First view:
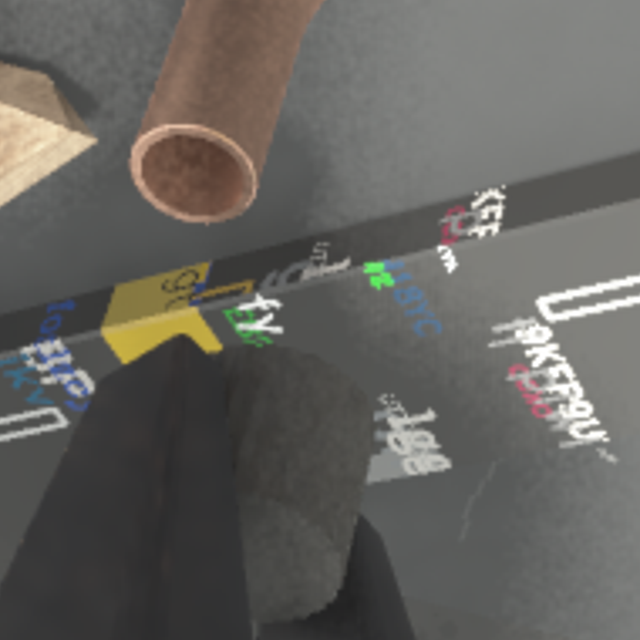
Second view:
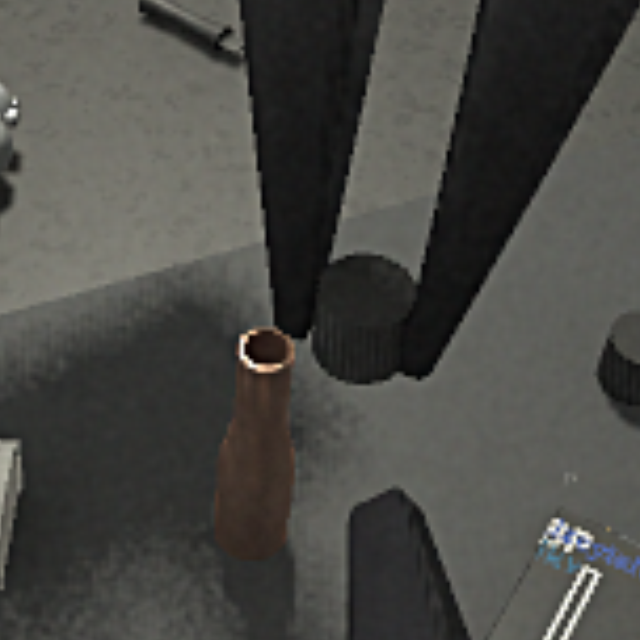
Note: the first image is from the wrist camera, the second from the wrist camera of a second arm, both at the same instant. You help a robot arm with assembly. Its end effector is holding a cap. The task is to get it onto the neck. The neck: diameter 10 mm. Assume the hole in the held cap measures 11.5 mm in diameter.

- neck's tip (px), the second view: (266,348)
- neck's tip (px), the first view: (192,176)
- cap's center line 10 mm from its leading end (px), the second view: (365,308)
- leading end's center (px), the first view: (276,414)
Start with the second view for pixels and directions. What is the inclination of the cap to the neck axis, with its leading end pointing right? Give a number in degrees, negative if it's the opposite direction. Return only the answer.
0
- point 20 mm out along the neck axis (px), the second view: (272,271)
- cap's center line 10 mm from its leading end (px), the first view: (249,511)
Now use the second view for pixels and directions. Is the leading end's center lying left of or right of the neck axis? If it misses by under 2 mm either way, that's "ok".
right
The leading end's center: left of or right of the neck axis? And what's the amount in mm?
15.6 mm right
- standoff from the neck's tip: 10.3 mm
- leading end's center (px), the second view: (359,347)
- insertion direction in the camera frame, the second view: [0.00, 0.66, 0.75]
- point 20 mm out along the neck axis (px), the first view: (130,363)
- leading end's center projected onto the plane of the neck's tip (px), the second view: (353,385)
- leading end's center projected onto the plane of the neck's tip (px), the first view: (300,321)
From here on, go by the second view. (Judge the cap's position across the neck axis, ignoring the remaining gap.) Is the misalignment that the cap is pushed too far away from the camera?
No
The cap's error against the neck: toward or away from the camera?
Toward
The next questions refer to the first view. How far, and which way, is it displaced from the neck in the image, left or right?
11.5 mm right
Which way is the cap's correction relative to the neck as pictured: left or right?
Left
